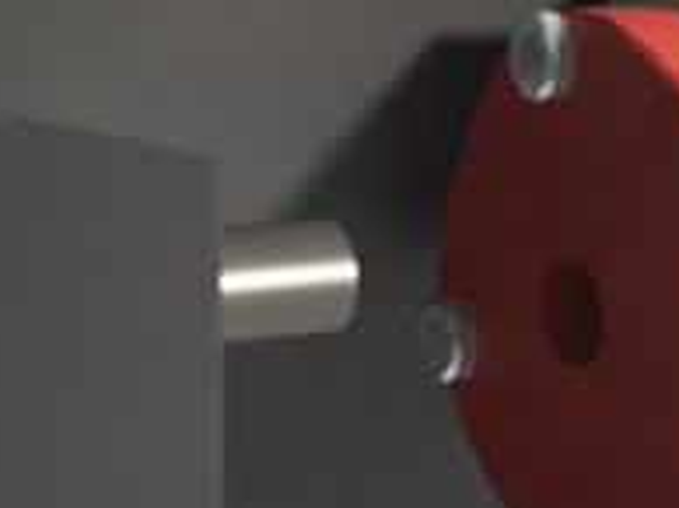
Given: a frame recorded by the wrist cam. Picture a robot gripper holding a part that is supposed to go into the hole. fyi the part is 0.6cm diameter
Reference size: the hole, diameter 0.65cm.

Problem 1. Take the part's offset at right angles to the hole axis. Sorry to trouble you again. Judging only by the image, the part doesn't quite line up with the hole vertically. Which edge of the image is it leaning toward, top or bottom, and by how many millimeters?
Top, 3.3 mm

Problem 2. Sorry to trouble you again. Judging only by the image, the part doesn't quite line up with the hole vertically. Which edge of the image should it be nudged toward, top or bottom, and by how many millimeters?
Bottom, 3.3 mm

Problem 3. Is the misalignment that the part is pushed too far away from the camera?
No

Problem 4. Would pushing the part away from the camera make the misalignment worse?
No
